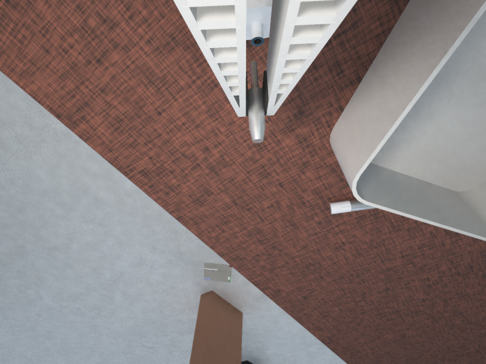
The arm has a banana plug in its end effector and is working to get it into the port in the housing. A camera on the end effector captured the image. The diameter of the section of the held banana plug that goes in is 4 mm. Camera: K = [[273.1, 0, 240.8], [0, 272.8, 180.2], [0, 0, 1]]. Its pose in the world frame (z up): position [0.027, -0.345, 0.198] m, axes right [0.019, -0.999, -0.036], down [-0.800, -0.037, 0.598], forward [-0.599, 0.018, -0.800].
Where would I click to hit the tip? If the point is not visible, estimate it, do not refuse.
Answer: (253, 62)
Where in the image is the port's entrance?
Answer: (257, 41)
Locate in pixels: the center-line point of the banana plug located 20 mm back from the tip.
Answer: (255, 94)
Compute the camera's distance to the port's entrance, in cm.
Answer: 17.1 cm
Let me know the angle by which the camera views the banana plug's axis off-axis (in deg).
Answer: 53
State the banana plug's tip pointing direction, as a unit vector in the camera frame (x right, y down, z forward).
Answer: [-0.04, -0.97, 0.24]
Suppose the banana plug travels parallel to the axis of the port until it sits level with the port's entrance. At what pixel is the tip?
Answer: (252, 43)
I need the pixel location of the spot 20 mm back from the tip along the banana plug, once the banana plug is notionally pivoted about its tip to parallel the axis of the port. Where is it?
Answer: (255, 95)
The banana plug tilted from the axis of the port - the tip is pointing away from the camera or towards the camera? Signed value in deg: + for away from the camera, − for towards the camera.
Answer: 3
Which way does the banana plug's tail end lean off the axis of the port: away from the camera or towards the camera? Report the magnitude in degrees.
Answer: 3° towards
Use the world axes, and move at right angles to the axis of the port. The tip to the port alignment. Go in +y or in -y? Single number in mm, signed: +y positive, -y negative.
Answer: -2.8
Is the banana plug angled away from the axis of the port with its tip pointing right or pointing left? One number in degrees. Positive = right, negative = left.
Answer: 0
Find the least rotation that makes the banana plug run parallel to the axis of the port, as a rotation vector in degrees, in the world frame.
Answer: [0, -3, 0]
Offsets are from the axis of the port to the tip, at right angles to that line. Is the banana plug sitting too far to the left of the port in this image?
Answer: Yes
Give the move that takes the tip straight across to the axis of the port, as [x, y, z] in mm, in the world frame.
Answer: [1.2, -2.8, 0.8]
